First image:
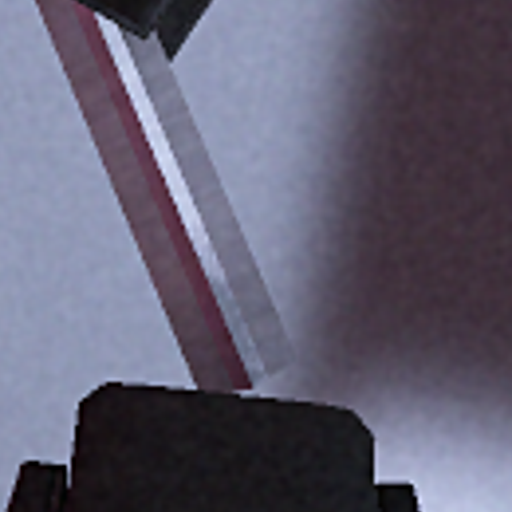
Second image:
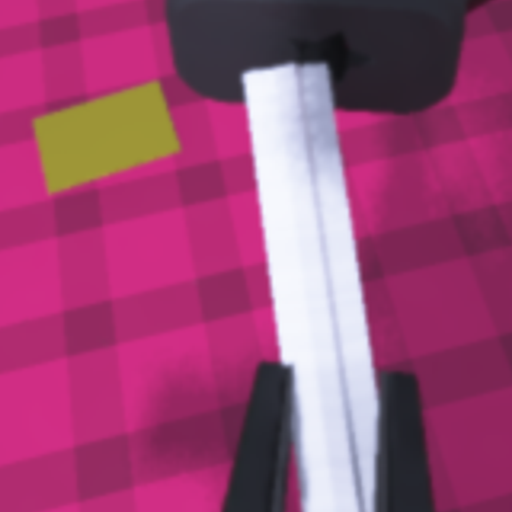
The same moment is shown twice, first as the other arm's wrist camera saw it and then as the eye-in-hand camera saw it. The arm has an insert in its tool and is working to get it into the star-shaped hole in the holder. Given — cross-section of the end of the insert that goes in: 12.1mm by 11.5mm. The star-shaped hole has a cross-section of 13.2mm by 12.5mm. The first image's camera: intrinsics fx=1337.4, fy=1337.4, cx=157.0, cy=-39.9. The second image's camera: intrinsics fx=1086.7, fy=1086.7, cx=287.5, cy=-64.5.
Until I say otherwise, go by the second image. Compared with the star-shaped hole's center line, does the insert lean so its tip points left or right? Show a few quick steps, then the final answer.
Tip at [282, 70]
50 mm back along its center line: [335, 443]
If it were straight, that would be at [243, 438]
The difference has a component of 95.2 px right
At about 8.13 px/mm, that's 95.2 / 8.13 = 11.7 mm
Its rear end leans asin(11.7 / 50) = 14° that way, so its tip points left
Answer: Left

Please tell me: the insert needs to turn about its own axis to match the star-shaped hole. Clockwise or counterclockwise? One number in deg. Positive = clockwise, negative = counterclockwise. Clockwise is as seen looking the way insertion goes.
+3

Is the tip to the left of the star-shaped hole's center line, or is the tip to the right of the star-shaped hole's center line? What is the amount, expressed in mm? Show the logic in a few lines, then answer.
Tip at [282, 70], star-shaped hole at [326, 57]
Gap along the axis ≈ 3.4 mm
Pushed straight in, it lands at [284, 51]
Its miss has a component of 42.6 px left
Scale that way ≈ 6.87 px/mm
Offset = 42.6 / 6.87 = 6.2 mm
Answer: 6.2 mm left

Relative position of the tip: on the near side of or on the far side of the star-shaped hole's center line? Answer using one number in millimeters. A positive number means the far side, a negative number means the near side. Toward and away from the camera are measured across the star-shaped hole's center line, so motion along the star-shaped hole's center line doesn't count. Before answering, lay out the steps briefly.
The second image: tip at [282, 70], star-shaped hole at [326, 57]
The first image: tip at [250, 382], star-shaped hole at [237, 407]
Let g be the gap along the axis, d the offset away from the second image's camera, and s the offset to the right in the second image
s ≈ -6.2 mm
In the second image it looks 2.4 mm out along the axis: 0.82 g + 0.57 d + 0.01 s = 2.4
In the first image it looks 1.3 mm across the axis (right is positive): -1.0 d - 0.1 s = 1.3
Solving: g = 3.5 mm, d = -0.7 mm
Answer: -0.7

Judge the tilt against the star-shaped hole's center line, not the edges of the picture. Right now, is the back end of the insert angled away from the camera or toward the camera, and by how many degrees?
Away from the camera, 28 degrees

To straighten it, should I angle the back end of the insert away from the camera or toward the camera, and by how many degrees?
Toward the camera, 28 degrees
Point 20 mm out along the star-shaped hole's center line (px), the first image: [252, 230]
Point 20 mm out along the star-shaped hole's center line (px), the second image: [317, 180]
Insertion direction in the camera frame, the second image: [0.09, -0.75, 0.66]
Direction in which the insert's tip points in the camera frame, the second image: [-0.14, -0.96, 0.22]
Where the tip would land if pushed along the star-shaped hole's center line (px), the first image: [248, 413]
